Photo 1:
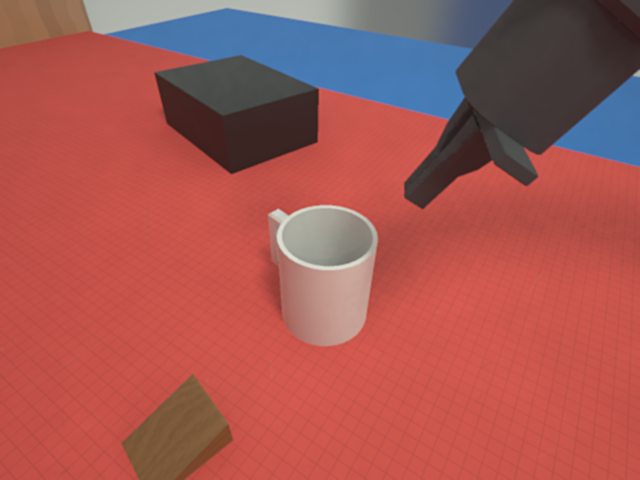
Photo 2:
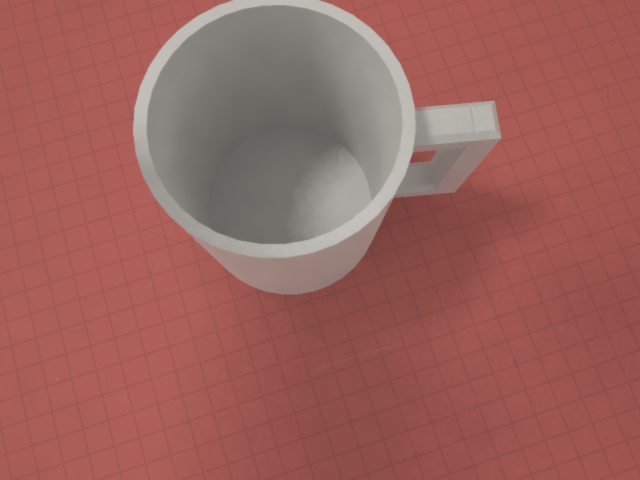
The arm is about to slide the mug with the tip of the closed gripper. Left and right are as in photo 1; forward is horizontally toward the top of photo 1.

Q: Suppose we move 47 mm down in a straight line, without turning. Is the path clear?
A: Yes.
